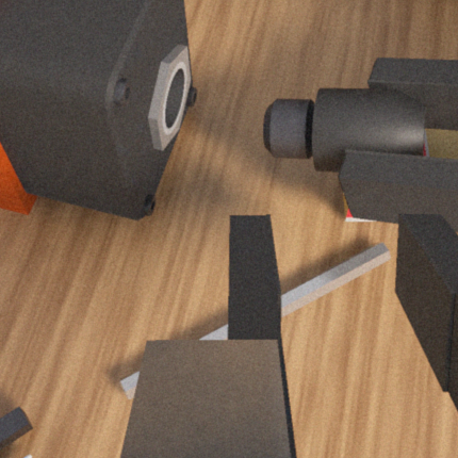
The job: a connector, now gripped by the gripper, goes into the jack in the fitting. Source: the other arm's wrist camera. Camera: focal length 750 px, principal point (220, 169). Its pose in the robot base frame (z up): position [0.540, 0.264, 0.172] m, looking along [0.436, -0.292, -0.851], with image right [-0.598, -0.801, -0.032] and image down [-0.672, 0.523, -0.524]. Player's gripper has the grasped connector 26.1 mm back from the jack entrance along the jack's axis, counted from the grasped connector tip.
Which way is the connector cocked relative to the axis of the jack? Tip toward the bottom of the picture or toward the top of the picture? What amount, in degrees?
down, 10 deg

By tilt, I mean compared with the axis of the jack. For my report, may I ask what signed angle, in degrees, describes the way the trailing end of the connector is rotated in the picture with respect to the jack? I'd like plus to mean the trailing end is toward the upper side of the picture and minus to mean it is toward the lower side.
+10°

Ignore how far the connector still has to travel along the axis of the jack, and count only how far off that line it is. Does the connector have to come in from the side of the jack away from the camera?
Yes

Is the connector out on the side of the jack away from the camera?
Yes

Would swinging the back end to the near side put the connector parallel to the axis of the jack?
no

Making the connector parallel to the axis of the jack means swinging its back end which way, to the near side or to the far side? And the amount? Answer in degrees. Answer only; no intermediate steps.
far side, 5 deg

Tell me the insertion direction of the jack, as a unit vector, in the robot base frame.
[0.80, 0.60, 0.00]

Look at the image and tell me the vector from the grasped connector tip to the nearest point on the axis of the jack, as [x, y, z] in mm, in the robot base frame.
[0.0, 0.1, 4.4]

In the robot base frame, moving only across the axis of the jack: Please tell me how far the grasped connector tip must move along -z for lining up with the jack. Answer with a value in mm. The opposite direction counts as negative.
-4.4

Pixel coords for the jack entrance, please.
(175, 98)

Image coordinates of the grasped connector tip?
(267, 127)

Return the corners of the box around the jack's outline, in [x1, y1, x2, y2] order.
[164, 68, 184, 128]

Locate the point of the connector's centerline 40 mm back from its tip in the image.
(419, 133)

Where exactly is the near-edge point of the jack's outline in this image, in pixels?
(167, 96)

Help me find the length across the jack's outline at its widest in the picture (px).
62 px

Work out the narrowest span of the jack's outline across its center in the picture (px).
16 px

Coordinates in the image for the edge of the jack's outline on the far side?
(182, 100)

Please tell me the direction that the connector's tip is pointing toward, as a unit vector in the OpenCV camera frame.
[-0.96, -0.05, 0.27]

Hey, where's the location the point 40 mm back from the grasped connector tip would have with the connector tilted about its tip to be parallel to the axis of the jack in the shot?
(415, 160)

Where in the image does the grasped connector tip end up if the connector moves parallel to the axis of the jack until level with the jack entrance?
(176, 107)

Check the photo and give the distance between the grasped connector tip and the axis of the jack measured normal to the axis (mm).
4.4 mm
